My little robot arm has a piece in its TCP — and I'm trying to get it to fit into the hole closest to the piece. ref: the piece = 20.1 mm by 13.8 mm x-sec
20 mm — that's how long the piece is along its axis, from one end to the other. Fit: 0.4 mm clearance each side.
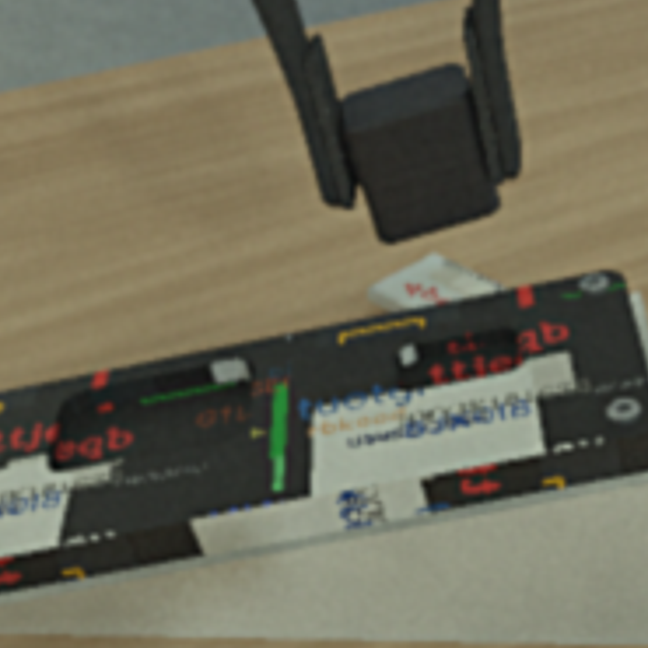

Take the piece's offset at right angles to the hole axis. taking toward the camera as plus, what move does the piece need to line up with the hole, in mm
+2.8 mm

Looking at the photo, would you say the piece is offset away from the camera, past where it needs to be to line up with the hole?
Yes

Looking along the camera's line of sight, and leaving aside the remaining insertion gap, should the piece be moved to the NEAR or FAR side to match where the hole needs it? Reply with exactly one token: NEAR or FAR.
NEAR

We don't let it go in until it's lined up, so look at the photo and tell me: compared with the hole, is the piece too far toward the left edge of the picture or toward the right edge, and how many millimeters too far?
Toward the right edge, 2.0 mm

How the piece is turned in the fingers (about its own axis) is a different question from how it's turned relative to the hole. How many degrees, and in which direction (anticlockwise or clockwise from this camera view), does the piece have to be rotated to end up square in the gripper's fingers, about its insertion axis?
9°, clockwise

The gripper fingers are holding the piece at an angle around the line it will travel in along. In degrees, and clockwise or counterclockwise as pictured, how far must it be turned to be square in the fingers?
9 degrees, clockwise

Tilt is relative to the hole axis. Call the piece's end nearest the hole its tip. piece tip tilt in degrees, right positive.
3

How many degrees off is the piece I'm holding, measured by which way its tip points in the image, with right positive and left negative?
3°
